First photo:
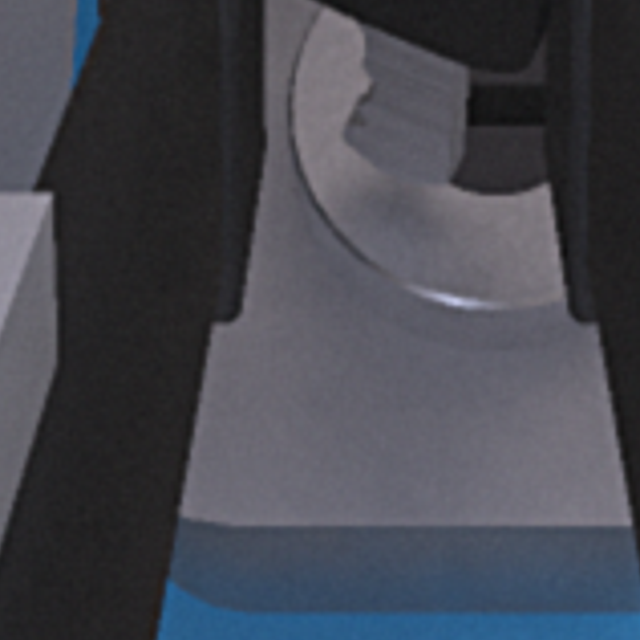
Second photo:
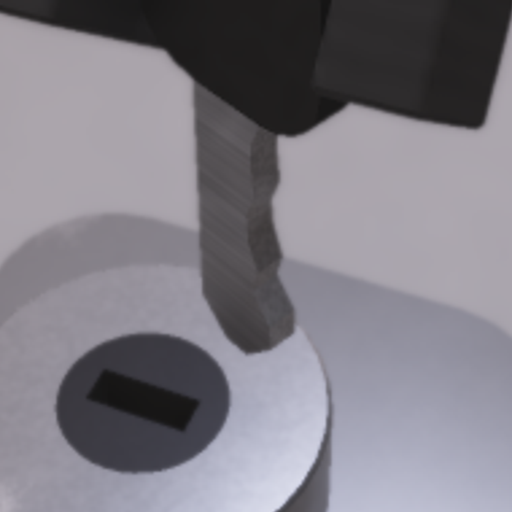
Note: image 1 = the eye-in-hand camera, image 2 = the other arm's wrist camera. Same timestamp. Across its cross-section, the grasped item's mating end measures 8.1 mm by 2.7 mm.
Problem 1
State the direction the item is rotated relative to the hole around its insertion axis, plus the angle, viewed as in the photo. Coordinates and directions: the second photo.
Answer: clockwise, 25°
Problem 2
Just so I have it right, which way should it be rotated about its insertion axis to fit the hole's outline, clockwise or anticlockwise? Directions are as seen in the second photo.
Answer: Anticlockwise
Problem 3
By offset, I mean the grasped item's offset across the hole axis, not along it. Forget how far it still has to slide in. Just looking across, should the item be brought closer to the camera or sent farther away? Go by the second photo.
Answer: closer
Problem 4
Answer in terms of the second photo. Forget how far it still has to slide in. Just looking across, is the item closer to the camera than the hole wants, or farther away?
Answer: farther away
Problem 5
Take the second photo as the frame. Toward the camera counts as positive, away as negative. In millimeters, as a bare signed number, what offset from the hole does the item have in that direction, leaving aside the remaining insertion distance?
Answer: -2.3
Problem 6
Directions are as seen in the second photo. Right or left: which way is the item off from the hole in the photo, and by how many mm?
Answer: Right, 8.7 mm
